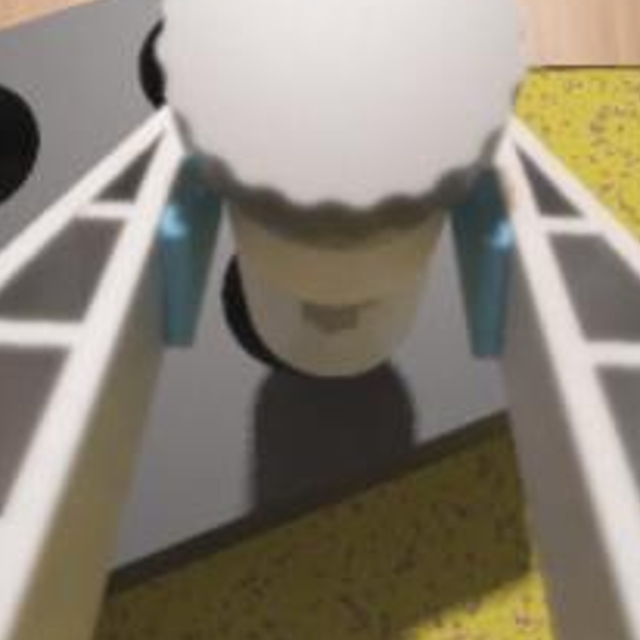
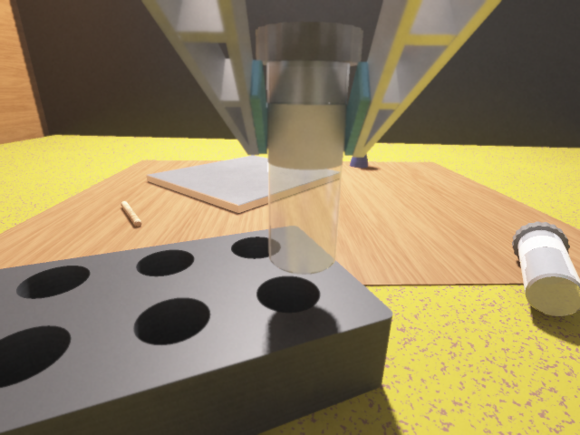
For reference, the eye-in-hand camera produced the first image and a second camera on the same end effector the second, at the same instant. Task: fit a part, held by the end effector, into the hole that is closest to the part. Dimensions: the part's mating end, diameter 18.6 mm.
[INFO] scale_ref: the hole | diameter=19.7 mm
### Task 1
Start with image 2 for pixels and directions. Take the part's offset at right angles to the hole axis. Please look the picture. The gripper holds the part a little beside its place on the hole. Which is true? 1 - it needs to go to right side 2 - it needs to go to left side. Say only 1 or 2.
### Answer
2

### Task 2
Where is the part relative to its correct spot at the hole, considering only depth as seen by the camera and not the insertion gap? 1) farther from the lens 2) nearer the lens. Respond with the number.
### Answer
2

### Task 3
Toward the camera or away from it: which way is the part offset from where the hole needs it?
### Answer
Toward

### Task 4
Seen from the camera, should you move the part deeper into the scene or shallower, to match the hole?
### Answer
Deeper
